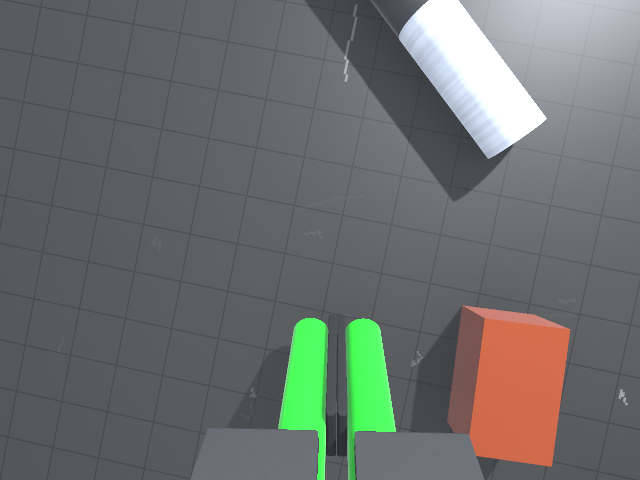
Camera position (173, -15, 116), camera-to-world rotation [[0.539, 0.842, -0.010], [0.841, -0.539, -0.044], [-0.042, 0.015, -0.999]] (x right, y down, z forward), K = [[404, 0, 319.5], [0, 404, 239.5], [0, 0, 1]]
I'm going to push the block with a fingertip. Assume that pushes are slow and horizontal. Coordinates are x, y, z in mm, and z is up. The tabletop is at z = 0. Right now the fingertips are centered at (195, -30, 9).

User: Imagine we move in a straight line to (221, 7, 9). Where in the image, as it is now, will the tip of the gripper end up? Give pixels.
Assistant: (509, 340)

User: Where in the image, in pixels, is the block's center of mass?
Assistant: (503, 379)

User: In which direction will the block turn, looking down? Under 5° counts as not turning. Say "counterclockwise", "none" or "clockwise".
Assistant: clockwise

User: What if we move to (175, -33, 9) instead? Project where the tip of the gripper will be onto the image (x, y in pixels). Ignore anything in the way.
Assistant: (284, 276)
